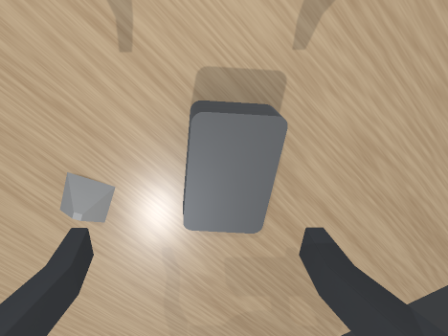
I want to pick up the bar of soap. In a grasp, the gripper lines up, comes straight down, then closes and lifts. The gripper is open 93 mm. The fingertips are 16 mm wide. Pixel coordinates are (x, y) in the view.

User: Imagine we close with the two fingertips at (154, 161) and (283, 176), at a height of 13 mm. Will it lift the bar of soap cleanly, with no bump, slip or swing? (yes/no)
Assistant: yes
